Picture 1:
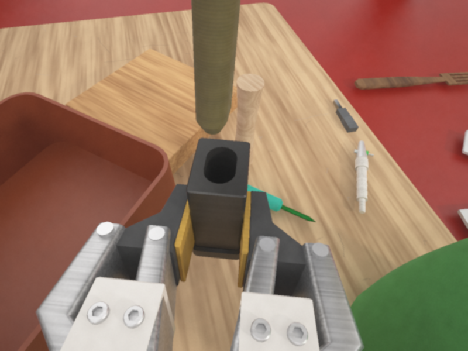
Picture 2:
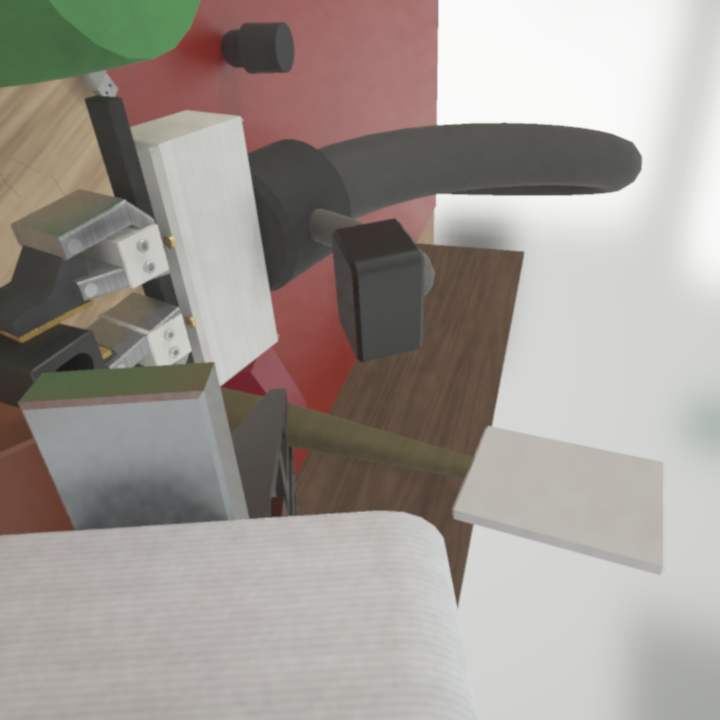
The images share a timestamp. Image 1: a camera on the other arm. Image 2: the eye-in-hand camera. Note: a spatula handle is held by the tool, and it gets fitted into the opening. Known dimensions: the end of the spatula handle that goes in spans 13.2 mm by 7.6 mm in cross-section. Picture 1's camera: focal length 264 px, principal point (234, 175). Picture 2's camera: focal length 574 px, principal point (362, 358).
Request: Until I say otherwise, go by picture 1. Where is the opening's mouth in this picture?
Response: (220, 164)

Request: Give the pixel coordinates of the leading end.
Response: (213, 124)

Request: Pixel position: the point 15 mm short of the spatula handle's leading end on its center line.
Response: (215, 69)

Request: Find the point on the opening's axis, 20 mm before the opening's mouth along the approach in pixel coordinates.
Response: (220, 112)

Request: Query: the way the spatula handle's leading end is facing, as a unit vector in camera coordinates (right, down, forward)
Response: [-0.08, 0.64, 0.77]

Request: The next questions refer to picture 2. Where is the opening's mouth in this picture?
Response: (73, 374)

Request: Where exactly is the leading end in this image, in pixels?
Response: (125, 385)

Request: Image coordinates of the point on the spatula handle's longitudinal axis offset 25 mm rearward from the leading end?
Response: (193, 402)

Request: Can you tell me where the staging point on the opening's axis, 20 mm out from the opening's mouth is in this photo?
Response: (125, 387)

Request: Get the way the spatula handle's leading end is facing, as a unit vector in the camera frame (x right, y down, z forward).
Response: [-0.91, -0.16, 0.37]

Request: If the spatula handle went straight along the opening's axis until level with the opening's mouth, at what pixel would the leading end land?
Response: (80, 373)

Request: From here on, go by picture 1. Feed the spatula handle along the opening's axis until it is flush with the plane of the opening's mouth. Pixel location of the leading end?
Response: (214, 169)

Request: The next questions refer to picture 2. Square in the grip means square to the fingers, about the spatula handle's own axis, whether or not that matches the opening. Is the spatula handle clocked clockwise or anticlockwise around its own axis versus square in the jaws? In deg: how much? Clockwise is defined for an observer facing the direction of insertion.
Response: 0°

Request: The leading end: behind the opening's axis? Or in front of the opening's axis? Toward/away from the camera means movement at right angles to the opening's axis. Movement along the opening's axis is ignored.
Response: behind

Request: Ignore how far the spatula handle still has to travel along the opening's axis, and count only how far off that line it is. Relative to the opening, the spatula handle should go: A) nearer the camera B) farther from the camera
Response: A

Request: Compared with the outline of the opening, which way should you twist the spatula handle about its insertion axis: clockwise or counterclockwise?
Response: Twist it counterclockwise.

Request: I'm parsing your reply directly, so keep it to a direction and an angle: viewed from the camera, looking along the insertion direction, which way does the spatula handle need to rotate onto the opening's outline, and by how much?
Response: counterclockwise 4°

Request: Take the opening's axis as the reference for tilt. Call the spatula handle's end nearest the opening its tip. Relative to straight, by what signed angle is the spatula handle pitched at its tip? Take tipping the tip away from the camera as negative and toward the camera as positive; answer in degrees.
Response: -2°

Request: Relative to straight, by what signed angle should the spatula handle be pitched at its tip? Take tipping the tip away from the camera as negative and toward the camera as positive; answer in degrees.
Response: +2°

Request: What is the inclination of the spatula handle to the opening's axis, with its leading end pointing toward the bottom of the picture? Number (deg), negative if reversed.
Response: 1

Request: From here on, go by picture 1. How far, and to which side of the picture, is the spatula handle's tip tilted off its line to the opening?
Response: 2° to the left
